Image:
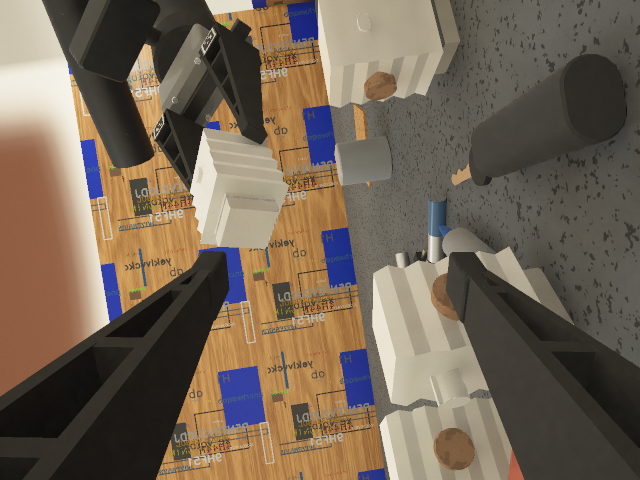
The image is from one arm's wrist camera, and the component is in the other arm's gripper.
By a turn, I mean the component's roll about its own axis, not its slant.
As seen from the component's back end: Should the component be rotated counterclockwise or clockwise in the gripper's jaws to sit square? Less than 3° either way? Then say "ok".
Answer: counterclockwise
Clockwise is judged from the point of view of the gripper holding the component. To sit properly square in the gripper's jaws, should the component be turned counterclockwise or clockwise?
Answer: counterclockwise
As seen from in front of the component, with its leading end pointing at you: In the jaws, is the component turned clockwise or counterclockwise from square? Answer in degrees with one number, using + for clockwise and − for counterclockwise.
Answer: -18.6
